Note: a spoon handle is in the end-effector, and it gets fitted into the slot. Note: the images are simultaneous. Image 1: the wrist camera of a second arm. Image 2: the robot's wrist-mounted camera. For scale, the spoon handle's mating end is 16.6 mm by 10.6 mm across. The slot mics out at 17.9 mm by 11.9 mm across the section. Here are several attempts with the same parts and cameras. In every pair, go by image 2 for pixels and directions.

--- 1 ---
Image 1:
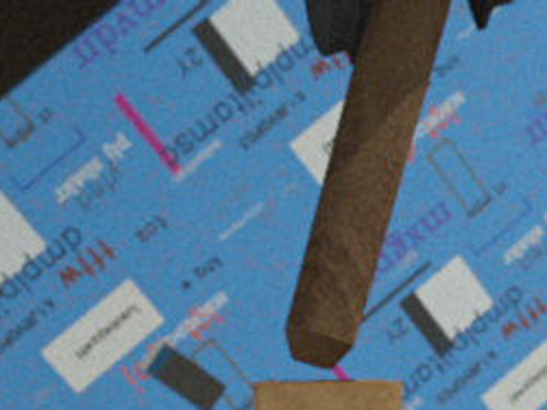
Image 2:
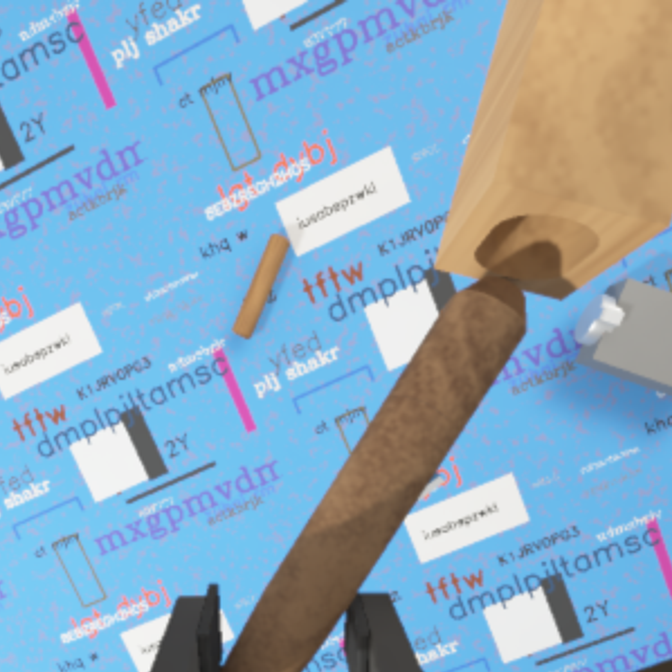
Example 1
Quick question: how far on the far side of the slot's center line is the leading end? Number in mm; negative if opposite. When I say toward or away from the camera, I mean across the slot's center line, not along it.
+8.8
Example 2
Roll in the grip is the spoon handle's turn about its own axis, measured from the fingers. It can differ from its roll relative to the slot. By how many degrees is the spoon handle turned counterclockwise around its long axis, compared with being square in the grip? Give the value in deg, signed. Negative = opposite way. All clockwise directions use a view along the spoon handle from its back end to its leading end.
0
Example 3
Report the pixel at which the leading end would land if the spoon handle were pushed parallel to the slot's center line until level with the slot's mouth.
(504, 276)
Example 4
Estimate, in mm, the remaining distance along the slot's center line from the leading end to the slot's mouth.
2.5 mm

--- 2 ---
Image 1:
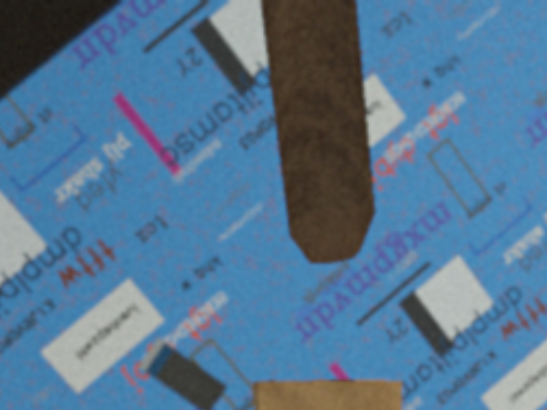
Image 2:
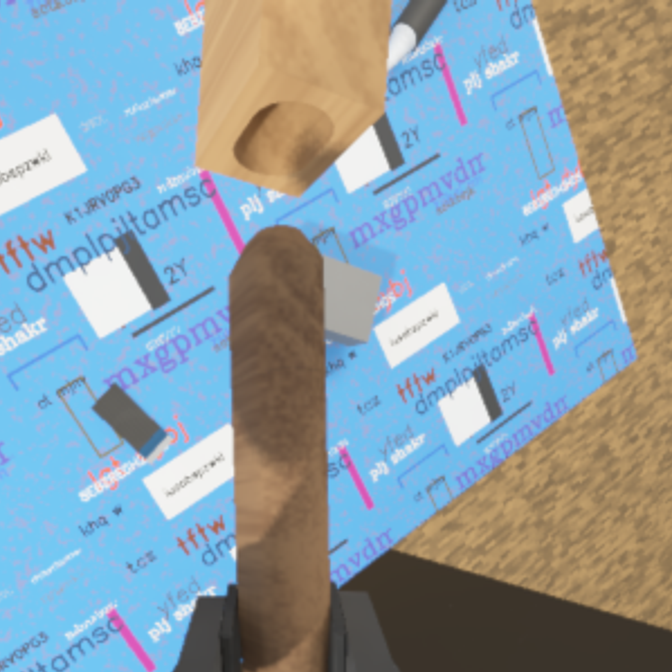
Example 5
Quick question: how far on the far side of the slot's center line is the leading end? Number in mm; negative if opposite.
-4.2
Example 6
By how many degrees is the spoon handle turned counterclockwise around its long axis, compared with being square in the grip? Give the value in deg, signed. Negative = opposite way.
-26
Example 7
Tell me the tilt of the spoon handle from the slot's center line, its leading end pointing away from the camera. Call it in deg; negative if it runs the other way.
-3
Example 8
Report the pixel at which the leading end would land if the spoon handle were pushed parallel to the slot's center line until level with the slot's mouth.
(280, 123)
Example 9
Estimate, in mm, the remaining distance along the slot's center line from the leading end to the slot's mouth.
16.1 mm

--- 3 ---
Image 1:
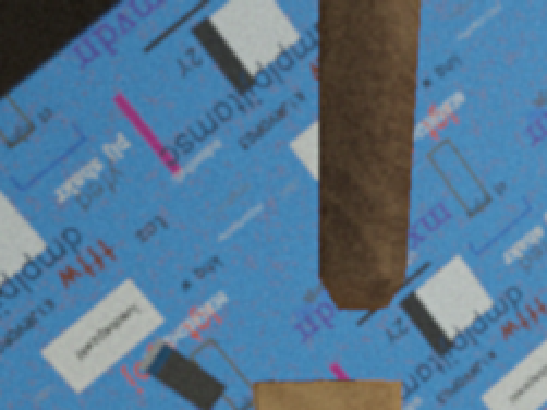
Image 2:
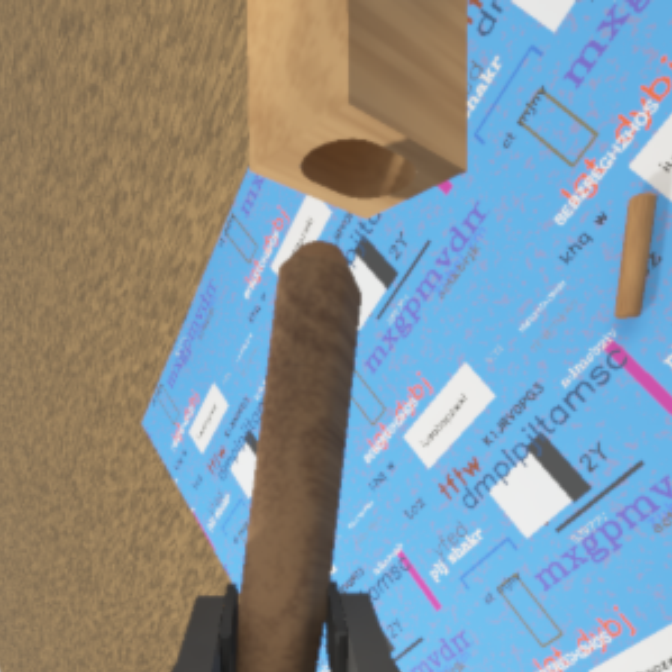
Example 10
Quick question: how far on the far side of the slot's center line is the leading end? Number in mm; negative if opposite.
+4.2
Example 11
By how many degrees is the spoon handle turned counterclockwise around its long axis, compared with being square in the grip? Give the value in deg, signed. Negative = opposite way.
+20
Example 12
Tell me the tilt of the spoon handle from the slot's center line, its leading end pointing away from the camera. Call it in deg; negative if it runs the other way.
+7
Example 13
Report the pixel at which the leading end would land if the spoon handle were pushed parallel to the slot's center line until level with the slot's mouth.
(323, 189)
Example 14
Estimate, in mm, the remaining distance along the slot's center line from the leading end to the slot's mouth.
10.0 mm
